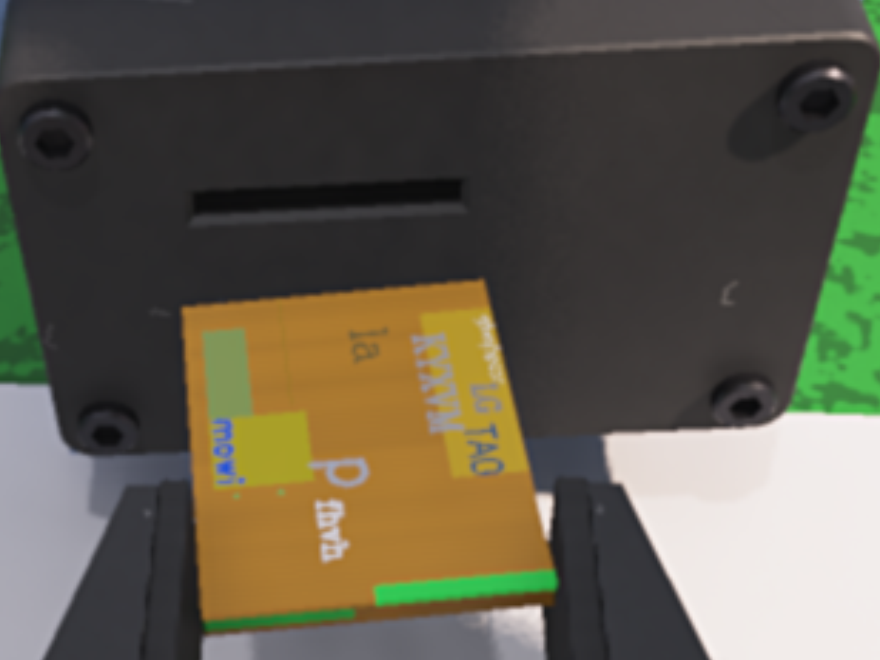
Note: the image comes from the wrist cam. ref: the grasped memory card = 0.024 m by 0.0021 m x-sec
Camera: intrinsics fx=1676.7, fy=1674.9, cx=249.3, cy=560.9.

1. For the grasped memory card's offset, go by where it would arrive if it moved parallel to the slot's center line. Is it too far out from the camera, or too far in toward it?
Too far in toward the camera, 7.2 mm.
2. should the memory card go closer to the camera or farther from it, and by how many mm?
farther from the camera, 7.2 mm
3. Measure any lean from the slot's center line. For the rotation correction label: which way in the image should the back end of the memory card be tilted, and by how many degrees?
Left, 4°
